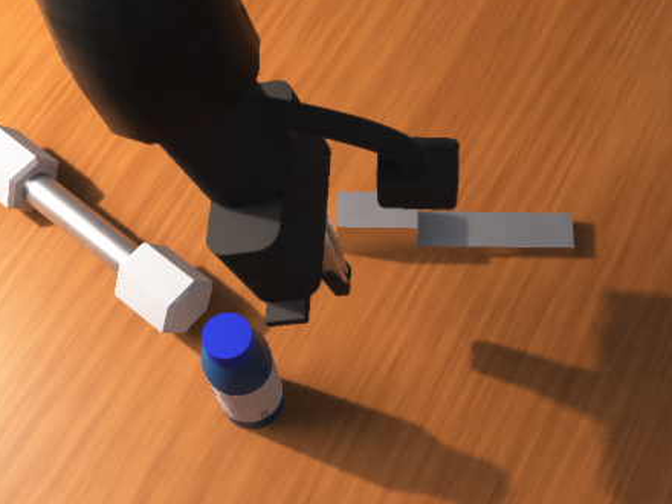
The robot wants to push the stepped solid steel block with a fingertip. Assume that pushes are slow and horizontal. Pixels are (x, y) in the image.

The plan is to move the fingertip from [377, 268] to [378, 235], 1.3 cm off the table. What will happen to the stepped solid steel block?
It slides, and turns clockwise by about 10° (seen from above).

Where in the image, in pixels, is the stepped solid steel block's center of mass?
[422, 227]
